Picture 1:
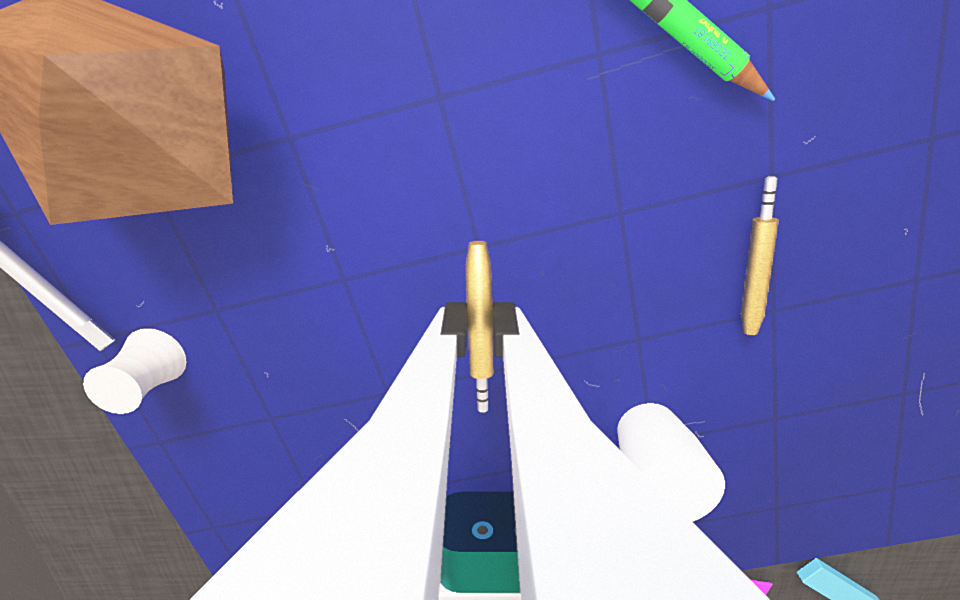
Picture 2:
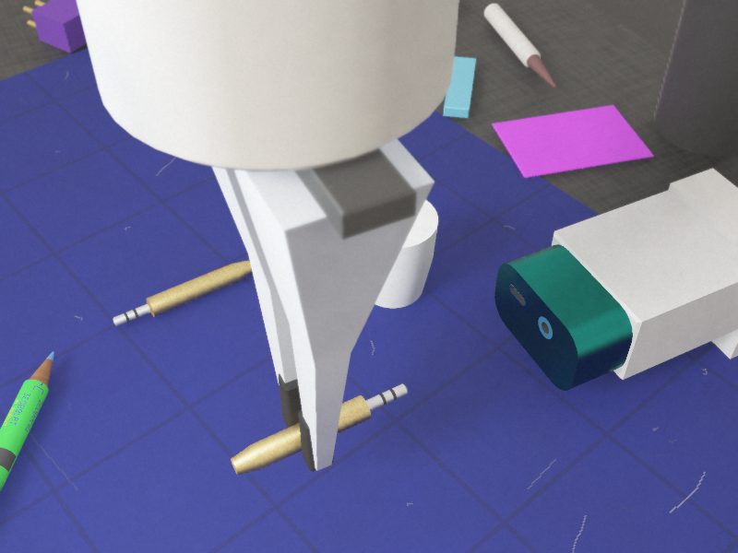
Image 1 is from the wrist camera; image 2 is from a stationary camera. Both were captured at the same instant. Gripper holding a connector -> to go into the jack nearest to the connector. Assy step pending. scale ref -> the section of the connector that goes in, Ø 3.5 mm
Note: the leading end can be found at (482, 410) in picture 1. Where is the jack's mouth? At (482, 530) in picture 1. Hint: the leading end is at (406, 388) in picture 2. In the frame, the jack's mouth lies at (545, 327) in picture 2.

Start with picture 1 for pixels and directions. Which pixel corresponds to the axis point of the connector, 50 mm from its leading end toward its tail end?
(478, 262)
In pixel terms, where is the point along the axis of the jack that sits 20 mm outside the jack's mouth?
(482, 487)
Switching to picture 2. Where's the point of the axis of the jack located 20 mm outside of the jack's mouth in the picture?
(492, 349)
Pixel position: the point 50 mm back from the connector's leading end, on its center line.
(253, 458)
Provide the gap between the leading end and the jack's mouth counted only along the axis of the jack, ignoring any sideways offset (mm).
50.3 mm
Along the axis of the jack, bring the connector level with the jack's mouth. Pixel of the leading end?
(544, 332)
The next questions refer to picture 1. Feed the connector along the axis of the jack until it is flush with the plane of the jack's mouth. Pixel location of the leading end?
(482, 524)
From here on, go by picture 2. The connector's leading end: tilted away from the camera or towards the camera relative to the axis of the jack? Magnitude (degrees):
Towards, 1 degree
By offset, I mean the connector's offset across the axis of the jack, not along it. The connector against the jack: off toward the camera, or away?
away
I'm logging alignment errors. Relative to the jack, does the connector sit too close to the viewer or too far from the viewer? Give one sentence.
It sits too far from the viewer.
